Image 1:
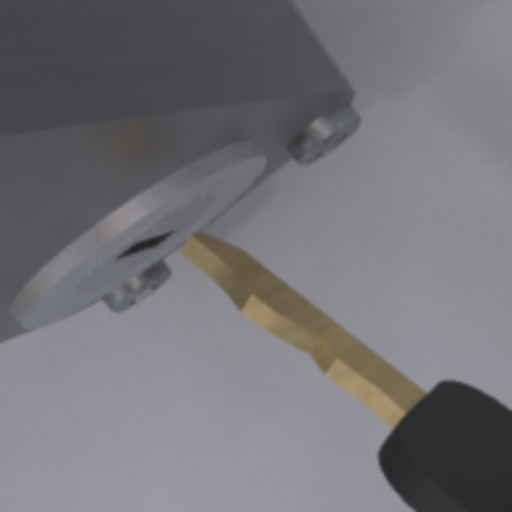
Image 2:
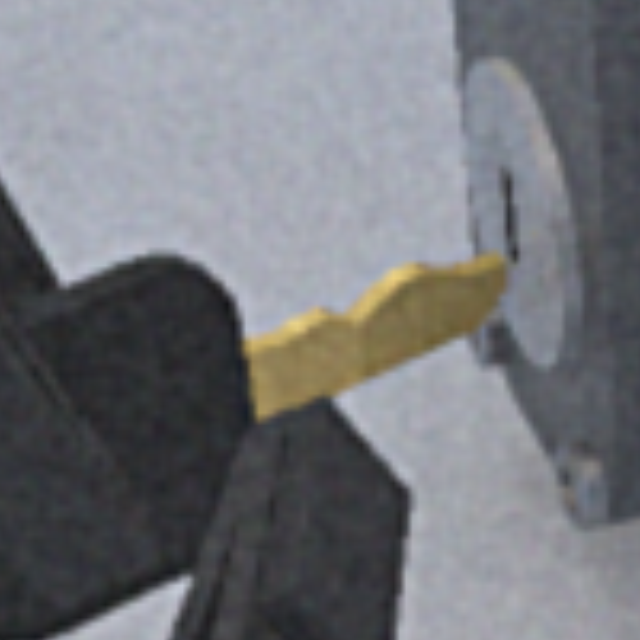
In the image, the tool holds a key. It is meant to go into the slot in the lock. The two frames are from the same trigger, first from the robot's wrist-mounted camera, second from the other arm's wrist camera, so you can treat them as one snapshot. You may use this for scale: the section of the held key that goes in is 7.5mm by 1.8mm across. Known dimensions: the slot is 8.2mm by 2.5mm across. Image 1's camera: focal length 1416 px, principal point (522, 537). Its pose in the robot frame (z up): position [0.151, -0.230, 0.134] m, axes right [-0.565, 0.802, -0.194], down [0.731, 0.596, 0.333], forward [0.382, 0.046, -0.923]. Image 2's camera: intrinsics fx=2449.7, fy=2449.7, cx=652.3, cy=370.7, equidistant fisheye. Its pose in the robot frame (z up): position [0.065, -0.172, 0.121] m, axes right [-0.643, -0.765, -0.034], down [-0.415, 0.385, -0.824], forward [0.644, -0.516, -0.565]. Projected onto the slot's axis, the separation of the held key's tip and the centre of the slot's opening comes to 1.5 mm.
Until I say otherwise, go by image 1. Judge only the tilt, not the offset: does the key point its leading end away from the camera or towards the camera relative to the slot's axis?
away
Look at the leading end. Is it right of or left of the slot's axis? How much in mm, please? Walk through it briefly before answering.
Leading end at (190, 241), slot at (146, 244)
Gap along the axis ≈ 1.5 mm
Pushed straight in, it lands at (179, 226)
Its miss has a component of 36.5 px right
Scale that way ≈ 12.45 px/mm
Offset = 36.5 / 12.45 = 2.9 mm
=> right, 2.9 mm
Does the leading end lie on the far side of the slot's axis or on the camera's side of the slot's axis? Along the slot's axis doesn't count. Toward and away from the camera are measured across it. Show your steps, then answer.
Image 1: leading end at (190, 241), slot at (146, 244)
Image 2: leading end at (501, 268), slot at (510, 215)
Let g be the gap along the axis, d the offset away from image 1's camera, and s the offset to the right in image 1
s ≈ 2.9 mm
In image 1 it looks 1.8 mm out along the axis: 0.99 g + 0.14 d = 1.8
In image 2 it looks 3.7 mm across the axis (down is positive): 0.55 d + 0.84 s = 3.7
Solving: g = 1.5 mm, d = 2.3 mm
=> far side
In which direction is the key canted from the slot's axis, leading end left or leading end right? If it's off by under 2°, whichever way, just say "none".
left
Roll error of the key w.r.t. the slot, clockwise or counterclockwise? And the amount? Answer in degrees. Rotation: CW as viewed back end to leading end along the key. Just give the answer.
clockwise, 1°
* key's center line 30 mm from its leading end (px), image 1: (481, 466)
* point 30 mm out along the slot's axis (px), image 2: (119, 305)
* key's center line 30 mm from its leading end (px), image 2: (154, 424)
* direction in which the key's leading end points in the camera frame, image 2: [0.78, -0.38, 0.50]
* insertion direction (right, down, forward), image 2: [0.93, -0.23, 0.28]
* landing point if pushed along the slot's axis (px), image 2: (520, 263)
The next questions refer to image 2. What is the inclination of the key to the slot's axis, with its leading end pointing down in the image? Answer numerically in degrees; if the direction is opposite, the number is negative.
-10
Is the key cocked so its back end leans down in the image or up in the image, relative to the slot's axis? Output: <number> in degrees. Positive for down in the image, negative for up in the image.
10
